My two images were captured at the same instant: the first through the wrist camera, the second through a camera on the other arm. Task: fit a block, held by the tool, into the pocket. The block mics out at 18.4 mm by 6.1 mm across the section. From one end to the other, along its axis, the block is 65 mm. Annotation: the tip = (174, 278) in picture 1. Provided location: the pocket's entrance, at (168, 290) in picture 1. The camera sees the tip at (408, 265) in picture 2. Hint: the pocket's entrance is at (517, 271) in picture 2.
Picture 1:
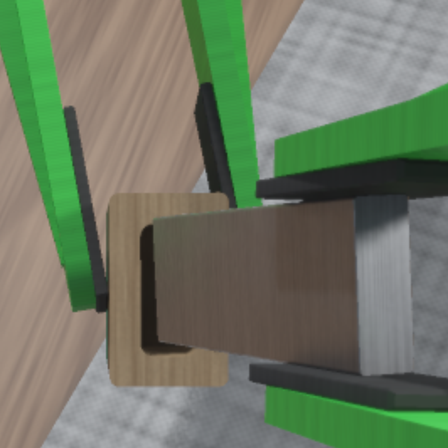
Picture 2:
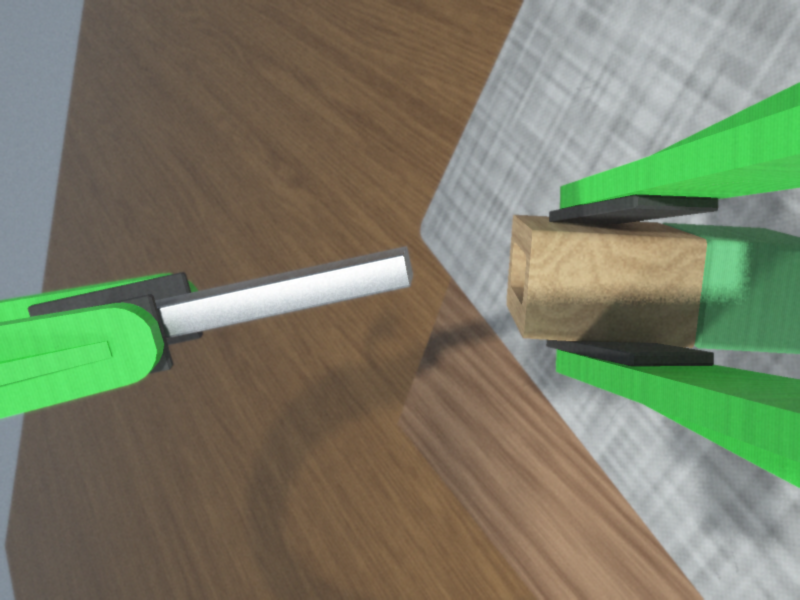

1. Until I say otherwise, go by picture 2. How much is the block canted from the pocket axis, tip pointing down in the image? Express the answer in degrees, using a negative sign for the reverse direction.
-15

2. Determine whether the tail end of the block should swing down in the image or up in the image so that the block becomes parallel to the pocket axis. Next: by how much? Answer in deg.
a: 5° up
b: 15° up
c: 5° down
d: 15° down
b

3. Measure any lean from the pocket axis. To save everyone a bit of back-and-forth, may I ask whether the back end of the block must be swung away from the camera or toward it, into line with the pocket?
Toward

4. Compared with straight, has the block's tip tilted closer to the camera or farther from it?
Closer to the camera.

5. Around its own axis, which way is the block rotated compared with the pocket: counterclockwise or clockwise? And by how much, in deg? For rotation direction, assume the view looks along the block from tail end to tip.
counterclockwise, 3°

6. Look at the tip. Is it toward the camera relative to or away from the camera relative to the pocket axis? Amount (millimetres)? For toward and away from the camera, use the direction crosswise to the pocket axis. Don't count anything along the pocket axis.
toward, 2 mm

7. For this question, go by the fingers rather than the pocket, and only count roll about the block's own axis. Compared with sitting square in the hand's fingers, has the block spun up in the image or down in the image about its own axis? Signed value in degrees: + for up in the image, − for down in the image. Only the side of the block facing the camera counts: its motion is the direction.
+5

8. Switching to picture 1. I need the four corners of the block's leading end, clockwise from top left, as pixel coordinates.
(152, 217), (191, 215), (197, 339), (157, 342)

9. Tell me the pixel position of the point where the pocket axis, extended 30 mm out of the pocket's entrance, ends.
(180, 293)

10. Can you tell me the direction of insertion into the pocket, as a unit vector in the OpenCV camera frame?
[0.04, -0.04, 1.00]

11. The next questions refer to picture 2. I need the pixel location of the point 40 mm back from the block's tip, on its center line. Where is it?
(207, 308)

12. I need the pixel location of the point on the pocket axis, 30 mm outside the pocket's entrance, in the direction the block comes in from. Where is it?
(362, 262)

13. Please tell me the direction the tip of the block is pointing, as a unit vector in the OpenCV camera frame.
[0.98, -0.21, -0.07]

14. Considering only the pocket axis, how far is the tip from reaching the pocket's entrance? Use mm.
21 mm

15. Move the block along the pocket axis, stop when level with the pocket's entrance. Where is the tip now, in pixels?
(519, 271)

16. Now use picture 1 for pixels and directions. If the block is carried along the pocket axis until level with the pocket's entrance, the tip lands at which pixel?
(167, 278)
